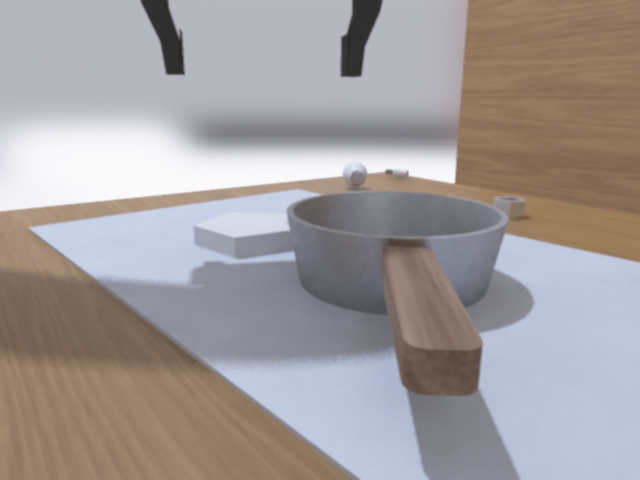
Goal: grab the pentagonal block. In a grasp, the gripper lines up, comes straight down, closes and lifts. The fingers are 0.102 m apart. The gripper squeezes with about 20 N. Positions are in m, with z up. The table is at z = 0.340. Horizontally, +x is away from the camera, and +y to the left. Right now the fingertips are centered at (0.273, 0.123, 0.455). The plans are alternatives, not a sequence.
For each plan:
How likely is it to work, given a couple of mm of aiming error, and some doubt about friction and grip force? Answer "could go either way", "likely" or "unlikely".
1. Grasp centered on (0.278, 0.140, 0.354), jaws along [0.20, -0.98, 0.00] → could go either way
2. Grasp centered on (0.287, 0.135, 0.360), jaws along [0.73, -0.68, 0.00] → unlikely
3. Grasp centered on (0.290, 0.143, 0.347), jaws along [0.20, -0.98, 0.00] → likely
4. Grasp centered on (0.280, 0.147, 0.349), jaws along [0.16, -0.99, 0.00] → likely
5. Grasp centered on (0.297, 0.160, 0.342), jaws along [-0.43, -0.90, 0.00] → unlikely
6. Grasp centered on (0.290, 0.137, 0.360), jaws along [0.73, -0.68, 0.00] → unlikely
